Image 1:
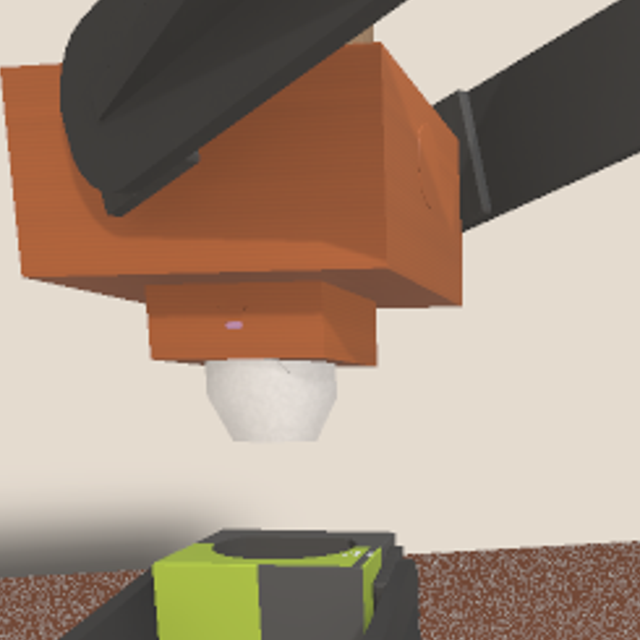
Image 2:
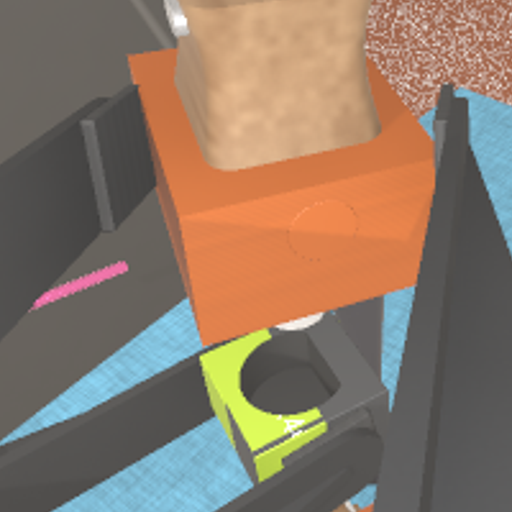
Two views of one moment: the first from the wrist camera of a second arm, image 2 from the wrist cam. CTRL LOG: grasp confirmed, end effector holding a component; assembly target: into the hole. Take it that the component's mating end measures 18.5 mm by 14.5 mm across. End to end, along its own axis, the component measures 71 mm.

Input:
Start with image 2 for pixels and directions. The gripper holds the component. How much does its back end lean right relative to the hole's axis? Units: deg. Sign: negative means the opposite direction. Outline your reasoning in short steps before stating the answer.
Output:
Leading end at (294, 306)
50 mm back along its center line: (272, 78)
If it were straight, that would be at (260, 85)
The difference has a component of 12.5 px right
At about 6.48 px/mm, that's 12.5 / 6.48 = 1.9 mm
Its back end leans asin(1.9 / 50) = 2° that way, so its leading end points left
Answer: +2
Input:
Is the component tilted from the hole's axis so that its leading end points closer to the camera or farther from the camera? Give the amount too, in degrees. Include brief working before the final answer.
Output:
If it were straight, the component would be seen about 45° from end-on
It's seen about 46° from end-on
Its back end leans 46 - 45 = 1° farther from the camera, so its leading end points closer to the camera
Answer: closer, 1°
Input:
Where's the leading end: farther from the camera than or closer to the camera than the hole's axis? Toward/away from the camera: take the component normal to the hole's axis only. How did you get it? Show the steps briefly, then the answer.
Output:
Image 2: leading end at (294, 306), hole at (293, 371)
Image 1: leading end at (275, 441), hole at (285, 545)
Let g be the gap along the axis, d the offset away from image 2's camera, and s the offset to the right in image 2
s ≈ 2.2 mm
In image 2 it looks 11.7 mm out along the axis: 0.65 g + 0.76 d - 0.01 s = 11.7
In image 1 it looks 15.7 mm out along the axis: 0.98 g + 0.1 d + 0.15 s = 15.7
Solving: g = 15.5 mm, d = 2.2 mm
Answer: farther
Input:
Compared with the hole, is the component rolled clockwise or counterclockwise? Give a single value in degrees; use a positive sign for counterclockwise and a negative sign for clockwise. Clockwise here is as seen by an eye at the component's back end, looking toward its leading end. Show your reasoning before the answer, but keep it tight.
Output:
Across its leading end, its midline runs from (270, 313) to (318, 300)
Matched to the hole, that would run from (271, 316) to (317, 298)
So it's rolled about 8° clockwise
Answer: -8
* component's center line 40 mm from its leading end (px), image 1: (260, 153)
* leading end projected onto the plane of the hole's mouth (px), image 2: (303, 360)
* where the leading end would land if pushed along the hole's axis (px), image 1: (280, 541)
